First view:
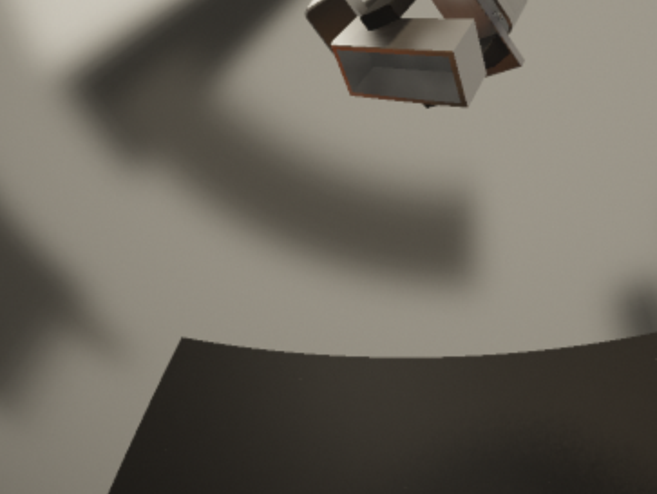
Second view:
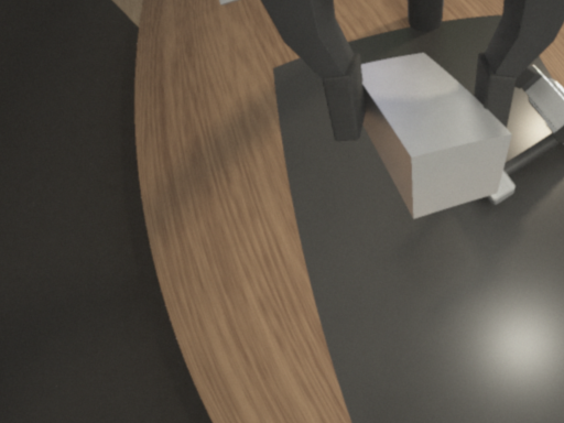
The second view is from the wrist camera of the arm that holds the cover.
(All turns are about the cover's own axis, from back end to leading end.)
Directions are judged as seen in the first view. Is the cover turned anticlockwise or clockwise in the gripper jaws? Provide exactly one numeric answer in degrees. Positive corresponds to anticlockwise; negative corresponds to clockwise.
-23
